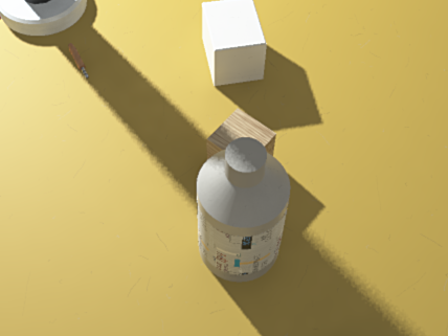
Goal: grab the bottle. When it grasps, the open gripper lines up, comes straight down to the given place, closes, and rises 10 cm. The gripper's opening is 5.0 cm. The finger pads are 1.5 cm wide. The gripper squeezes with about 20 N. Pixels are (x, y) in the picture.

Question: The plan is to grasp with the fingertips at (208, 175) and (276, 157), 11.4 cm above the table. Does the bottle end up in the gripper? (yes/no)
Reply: yes
